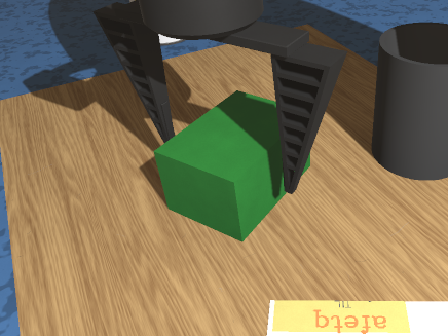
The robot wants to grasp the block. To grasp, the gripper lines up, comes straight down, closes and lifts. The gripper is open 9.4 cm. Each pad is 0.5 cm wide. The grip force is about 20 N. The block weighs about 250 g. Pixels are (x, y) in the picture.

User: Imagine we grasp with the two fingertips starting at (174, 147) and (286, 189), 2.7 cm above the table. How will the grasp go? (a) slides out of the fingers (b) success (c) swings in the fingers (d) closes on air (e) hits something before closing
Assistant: b
